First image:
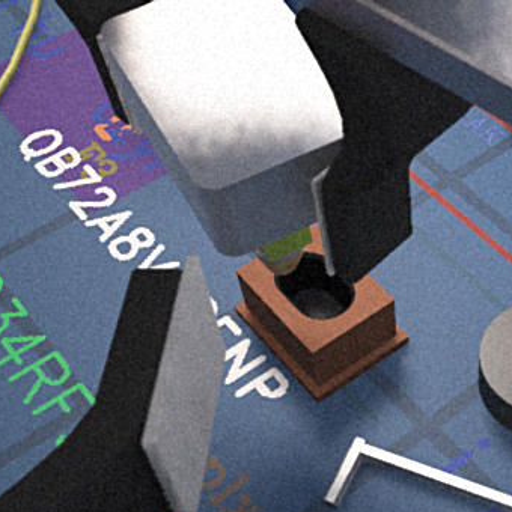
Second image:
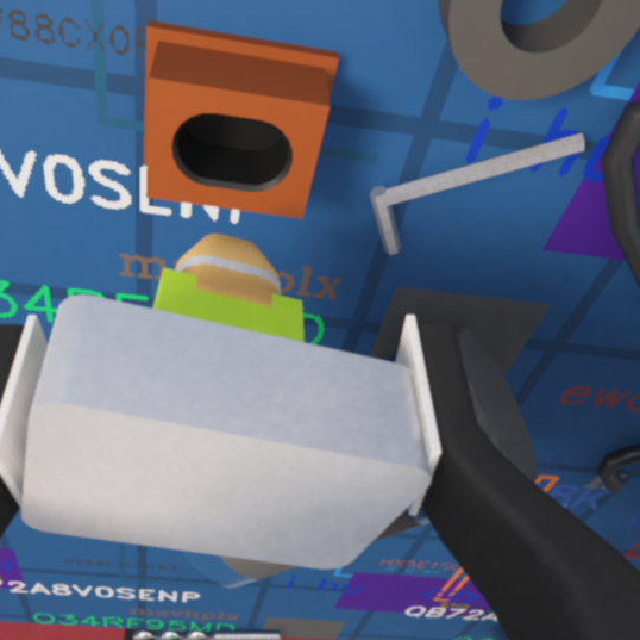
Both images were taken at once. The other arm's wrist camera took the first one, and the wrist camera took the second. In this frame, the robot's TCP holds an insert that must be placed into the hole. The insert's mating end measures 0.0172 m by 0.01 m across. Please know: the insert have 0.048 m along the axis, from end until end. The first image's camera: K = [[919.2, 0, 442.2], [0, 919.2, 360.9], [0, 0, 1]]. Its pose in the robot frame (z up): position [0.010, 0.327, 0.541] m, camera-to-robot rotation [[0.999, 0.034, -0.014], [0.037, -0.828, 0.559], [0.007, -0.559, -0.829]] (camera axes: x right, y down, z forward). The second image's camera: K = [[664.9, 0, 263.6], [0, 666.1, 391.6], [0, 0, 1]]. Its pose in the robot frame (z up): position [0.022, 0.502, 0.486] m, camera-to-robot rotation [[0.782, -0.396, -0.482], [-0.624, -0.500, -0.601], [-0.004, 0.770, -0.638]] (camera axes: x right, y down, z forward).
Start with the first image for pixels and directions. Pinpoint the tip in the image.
(277, 256)

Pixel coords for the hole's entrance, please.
(314, 284)

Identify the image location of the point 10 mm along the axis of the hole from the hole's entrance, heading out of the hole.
(309, 255)

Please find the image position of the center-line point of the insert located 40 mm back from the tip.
(240, 106)

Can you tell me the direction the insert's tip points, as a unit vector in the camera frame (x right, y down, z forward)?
[0.01, 0.54, 0.84]

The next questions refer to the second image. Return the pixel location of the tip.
(229, 251)

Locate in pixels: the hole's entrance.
(232, 154)

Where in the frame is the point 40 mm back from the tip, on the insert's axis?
(219, 451)

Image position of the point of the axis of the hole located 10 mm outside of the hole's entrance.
(230, 187)

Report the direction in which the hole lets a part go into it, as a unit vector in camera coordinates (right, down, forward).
[0.00, -0.77, 0.64]

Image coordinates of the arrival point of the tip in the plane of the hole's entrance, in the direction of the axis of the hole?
(232, 193)

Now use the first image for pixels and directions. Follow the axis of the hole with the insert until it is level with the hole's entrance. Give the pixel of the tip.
(288, 305)

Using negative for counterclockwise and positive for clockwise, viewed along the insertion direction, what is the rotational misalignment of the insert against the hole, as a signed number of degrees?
+8.9°

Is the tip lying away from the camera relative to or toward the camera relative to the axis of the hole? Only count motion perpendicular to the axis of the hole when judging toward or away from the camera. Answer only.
Toward

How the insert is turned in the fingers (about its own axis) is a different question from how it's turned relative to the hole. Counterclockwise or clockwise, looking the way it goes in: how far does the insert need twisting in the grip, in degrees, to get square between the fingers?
counterclockwise, 17.9 degrees

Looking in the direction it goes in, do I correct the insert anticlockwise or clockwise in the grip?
anticlockwise

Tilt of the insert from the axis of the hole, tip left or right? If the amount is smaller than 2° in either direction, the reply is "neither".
neither

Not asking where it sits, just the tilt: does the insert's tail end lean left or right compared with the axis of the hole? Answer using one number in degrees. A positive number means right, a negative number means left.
-1.1

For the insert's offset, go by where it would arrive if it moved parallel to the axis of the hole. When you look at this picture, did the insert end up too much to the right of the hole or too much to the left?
left

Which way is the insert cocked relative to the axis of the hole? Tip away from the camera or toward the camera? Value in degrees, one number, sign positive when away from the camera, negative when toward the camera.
1.1

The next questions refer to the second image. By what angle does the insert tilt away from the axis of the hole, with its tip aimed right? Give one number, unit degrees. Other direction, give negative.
-0.3
